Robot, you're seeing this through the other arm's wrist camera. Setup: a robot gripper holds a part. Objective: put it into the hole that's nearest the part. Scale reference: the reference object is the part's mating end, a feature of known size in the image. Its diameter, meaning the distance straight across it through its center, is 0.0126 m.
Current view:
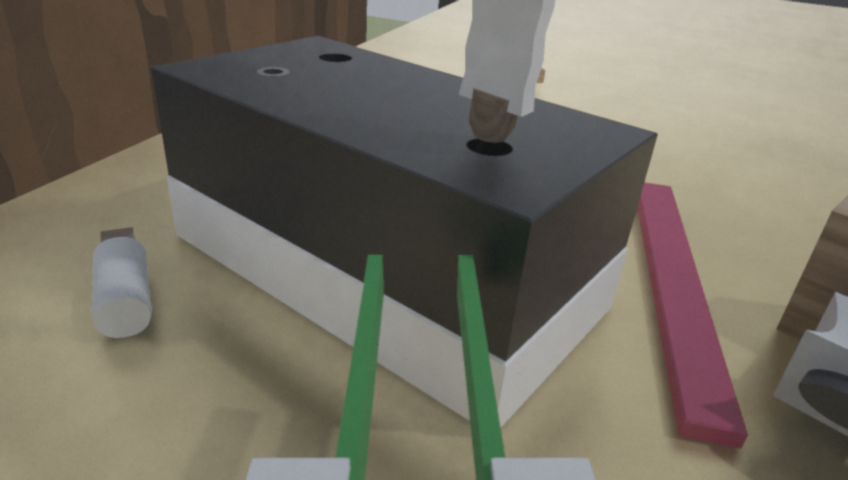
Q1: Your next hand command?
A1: Move the part 0.6 mm toward the camera. Then guide it straight in.
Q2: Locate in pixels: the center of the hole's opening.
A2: [489, 146]
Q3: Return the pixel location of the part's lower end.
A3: [490, 135]
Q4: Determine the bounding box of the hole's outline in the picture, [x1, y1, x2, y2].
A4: [466, 137, 513, 156]
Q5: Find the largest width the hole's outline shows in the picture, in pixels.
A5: 47
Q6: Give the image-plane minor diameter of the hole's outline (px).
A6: 18
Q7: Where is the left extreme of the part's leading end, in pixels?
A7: [473, 132]
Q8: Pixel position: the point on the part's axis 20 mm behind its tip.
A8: [502, 61]
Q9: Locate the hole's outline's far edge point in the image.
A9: [490, 138]
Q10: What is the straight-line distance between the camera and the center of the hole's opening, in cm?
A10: 16.9 cm
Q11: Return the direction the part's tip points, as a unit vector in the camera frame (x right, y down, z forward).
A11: [-0.09, 0.84, 0.54]
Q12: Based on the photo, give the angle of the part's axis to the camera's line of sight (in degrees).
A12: 68
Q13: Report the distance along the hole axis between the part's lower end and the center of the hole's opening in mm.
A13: 3.0 mm
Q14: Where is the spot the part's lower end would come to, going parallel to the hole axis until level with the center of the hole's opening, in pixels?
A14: [488, 145]
